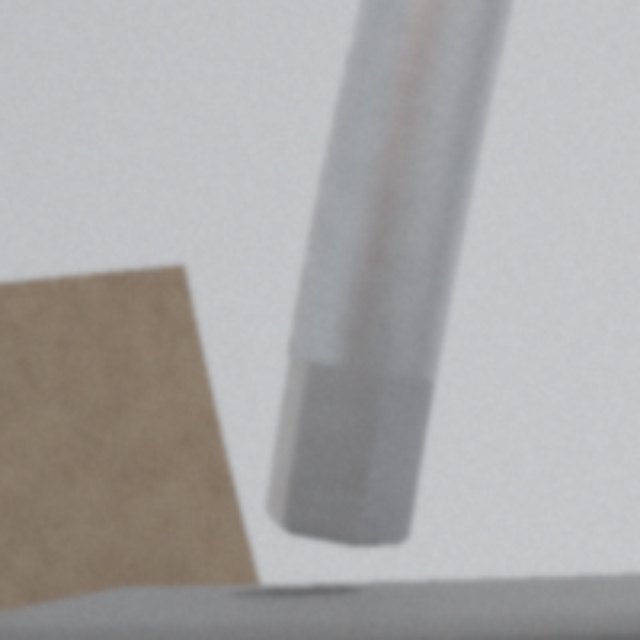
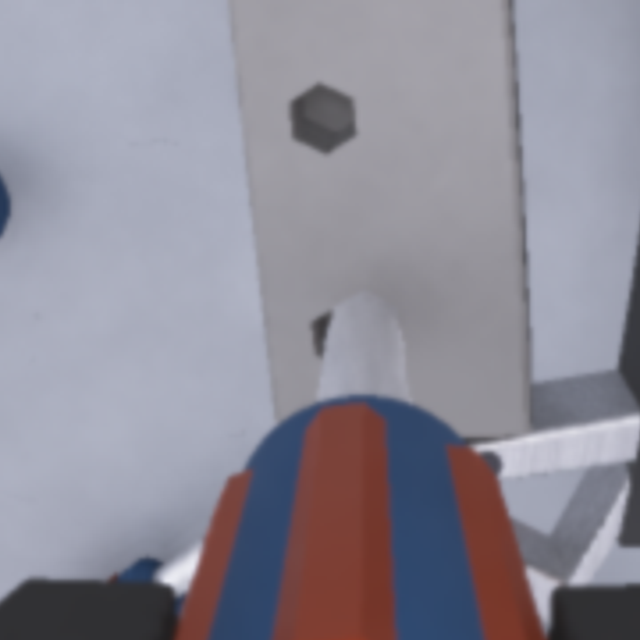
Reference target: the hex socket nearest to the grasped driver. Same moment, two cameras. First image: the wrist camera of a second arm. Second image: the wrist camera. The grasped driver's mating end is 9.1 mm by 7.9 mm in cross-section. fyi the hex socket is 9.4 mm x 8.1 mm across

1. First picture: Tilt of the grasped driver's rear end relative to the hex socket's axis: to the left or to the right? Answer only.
right
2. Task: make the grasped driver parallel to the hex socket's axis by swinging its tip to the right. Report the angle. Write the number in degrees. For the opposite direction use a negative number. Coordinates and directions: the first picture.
10.3
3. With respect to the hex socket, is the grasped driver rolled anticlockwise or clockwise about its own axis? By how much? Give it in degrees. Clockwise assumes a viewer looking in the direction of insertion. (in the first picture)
clockwise, 4.5 deg
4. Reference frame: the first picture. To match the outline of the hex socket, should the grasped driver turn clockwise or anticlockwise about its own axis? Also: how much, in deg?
anticlockwise, 4.5 deg
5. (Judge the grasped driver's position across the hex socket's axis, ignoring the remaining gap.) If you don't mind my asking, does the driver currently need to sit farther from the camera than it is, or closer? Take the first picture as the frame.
farther
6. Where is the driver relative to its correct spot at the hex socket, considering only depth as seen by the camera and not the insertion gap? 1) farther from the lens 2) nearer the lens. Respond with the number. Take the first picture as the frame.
2
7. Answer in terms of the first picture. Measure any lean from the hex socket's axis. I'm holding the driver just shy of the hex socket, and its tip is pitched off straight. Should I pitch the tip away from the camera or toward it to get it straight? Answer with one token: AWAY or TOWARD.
TOWARD
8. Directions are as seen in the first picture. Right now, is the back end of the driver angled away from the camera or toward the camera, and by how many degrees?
Toward the camera, 8.7 degrees
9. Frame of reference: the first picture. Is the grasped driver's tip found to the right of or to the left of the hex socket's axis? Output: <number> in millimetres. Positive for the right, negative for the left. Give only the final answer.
2.6
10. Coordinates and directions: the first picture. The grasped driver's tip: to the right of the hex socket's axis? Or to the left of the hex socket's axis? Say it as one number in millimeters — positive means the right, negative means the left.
2.6
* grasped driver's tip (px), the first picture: (334, 533)
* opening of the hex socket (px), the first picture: (295, 592)
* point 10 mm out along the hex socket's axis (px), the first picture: (290, 430)
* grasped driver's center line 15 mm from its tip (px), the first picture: (377, 283)
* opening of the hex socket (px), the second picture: (343, 337)
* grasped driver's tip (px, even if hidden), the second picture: (364, 324)
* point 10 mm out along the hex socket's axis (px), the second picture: (334, 368)
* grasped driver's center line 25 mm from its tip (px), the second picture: (364, 365)
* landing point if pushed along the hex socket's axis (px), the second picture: (367, 313)
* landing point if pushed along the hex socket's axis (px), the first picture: (337, 594)
